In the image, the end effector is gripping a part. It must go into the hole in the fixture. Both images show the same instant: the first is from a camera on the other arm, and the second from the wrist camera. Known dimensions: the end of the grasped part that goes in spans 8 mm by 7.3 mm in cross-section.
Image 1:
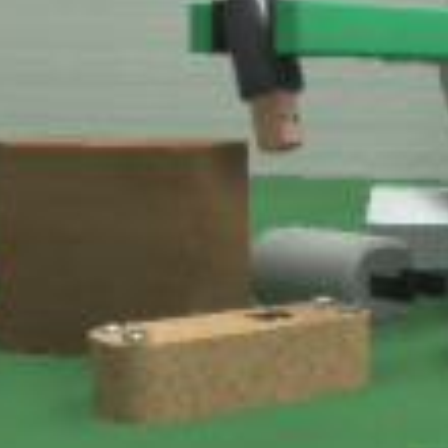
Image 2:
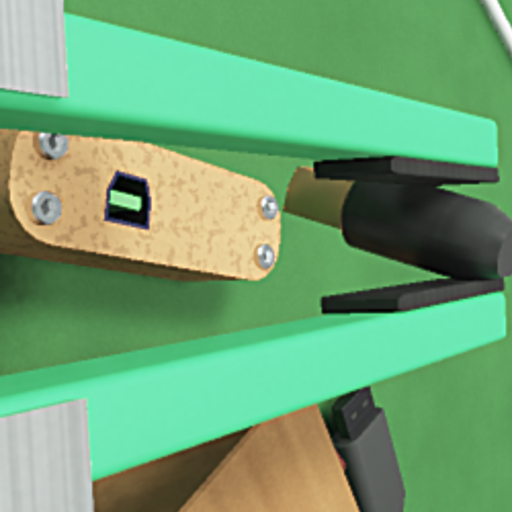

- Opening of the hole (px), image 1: [272, 316]
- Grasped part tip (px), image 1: [283, 148]
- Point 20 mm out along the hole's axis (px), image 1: [271, 224]
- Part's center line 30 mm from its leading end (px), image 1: [256, 14]
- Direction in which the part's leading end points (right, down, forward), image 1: [0.21, 0.97, -0.09]
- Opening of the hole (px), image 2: [129, 200]
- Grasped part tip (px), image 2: [302, 189]
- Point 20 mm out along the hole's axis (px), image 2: [230, 194]
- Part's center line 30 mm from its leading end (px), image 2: [470, 239]
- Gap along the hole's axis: 36.0 mm
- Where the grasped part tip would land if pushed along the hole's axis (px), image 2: [112, 200]
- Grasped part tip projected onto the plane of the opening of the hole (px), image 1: [284, 314]

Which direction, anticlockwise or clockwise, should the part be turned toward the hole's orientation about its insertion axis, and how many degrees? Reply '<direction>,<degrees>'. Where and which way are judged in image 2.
clockwise,11

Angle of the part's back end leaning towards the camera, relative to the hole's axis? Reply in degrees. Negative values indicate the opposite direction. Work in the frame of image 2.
3

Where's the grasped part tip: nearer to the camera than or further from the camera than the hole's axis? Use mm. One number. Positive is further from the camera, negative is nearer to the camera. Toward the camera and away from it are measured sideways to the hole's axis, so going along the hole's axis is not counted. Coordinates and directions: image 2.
-3.7

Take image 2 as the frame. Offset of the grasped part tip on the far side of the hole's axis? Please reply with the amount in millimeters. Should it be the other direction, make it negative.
-3.7

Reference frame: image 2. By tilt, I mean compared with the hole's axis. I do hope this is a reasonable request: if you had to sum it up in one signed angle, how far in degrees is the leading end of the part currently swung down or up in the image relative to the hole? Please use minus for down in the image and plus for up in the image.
+18°

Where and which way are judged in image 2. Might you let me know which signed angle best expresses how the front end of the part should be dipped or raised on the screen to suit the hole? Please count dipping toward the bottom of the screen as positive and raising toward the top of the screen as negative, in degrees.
+18°

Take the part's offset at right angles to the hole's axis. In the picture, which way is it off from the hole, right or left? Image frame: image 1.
right

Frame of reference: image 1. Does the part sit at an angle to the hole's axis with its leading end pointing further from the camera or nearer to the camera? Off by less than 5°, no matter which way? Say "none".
Nearer

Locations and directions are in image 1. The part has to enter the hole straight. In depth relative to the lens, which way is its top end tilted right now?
Away from the lens
